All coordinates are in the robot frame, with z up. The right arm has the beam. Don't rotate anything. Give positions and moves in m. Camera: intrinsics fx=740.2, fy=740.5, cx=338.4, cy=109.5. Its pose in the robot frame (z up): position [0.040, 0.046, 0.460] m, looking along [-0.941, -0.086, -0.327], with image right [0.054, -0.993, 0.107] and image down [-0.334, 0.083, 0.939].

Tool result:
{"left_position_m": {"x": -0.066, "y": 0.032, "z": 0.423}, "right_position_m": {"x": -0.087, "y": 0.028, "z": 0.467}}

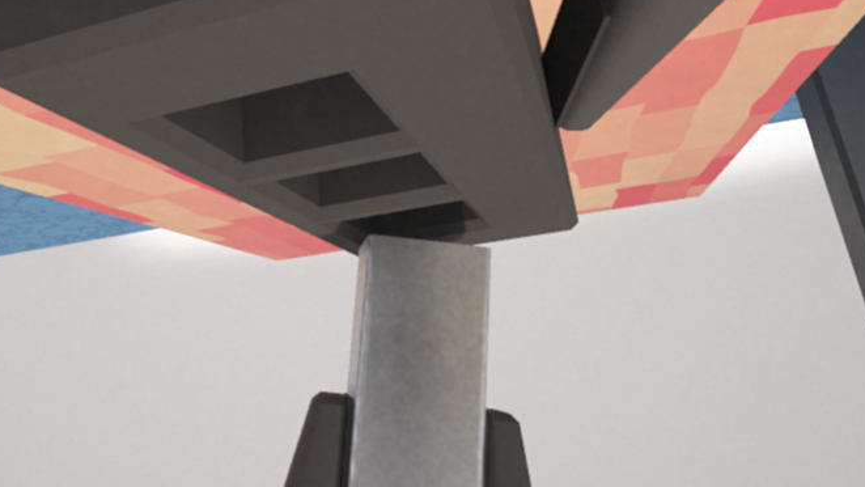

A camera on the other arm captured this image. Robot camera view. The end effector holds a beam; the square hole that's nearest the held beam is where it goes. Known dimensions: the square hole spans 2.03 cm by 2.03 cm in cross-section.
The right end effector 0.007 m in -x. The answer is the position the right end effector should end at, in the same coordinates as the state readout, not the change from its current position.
{"x": -0.094, "y": 0.028, "z": 0.467}
